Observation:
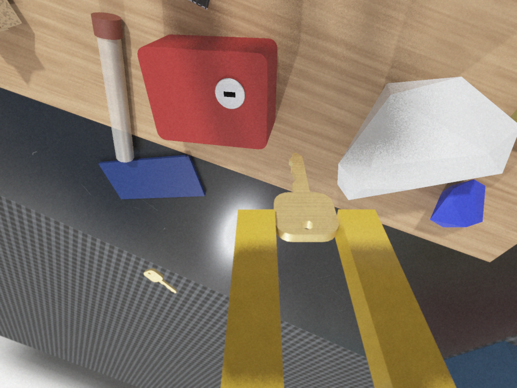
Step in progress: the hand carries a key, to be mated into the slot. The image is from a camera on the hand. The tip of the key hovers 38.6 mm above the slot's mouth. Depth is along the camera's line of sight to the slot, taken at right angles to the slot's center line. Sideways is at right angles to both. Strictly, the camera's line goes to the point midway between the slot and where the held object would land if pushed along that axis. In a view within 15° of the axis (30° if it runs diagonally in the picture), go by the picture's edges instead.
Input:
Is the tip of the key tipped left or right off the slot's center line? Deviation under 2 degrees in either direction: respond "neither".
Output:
Left

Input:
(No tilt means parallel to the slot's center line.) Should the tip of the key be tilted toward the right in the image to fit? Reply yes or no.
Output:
yes

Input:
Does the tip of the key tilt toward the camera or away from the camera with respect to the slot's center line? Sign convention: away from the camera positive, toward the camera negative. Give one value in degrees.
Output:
4
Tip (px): [294, 155]
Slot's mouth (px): [229, 94]
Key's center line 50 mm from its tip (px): [307, 235]
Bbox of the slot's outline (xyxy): [223, 91, 235, 97]
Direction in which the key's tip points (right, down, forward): [0.00, -0.63, 0.78]
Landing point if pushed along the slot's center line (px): [301, 119]
